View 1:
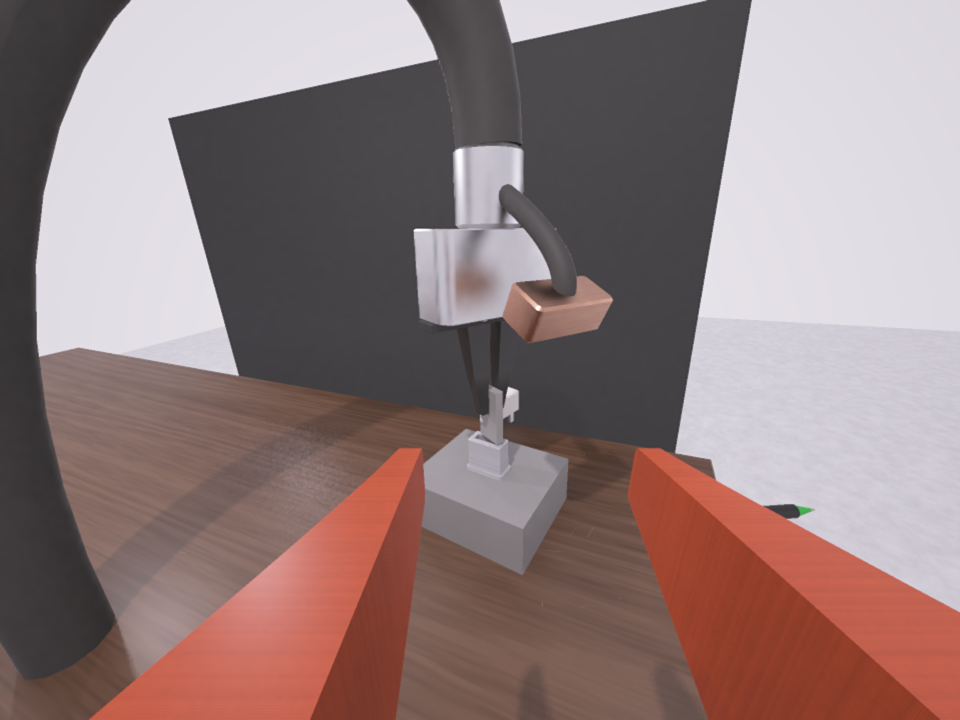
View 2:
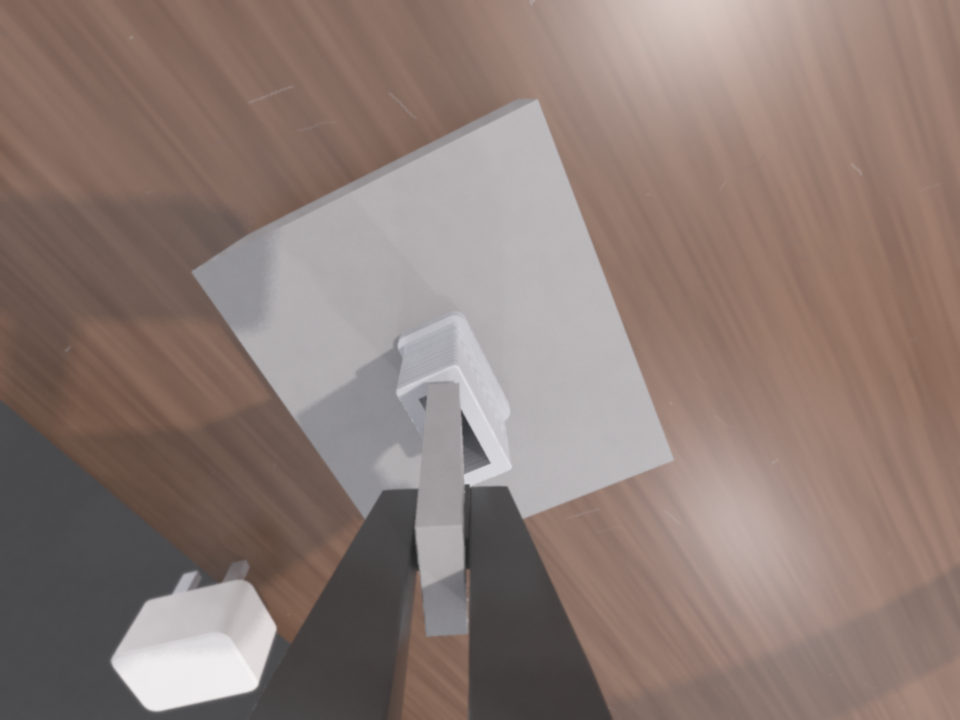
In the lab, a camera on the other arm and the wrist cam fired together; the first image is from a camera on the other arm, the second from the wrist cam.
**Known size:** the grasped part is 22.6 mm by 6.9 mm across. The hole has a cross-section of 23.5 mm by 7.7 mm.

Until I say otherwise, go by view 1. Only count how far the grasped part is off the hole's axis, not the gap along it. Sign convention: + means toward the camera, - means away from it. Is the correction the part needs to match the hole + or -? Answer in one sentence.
The correction is -.
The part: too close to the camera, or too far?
Too close
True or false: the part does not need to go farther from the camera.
False
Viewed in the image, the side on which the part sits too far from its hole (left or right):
Right
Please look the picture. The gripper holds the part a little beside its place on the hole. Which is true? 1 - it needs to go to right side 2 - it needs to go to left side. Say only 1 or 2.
2
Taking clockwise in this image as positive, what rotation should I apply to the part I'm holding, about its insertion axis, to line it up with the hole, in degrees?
-22.8°
